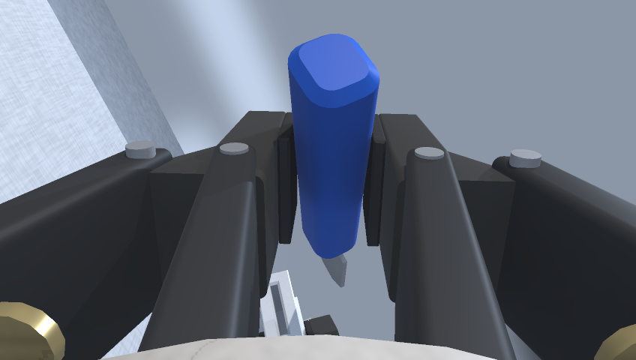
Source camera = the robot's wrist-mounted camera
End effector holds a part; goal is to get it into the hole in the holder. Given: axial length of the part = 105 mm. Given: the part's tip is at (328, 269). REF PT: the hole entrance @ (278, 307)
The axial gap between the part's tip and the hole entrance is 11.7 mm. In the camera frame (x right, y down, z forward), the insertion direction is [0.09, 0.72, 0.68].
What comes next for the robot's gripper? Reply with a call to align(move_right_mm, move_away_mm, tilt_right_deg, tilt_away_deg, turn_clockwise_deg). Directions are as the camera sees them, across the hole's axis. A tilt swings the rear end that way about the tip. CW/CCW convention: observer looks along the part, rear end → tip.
align(-19.7, -3.3, -1, 18, 13)
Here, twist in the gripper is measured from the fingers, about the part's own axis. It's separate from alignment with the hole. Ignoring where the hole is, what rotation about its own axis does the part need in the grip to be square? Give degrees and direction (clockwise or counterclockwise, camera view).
29° clockwise
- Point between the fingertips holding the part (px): (331, 160)
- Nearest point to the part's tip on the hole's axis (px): (273, 288)
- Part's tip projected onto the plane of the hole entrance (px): (330, 289)
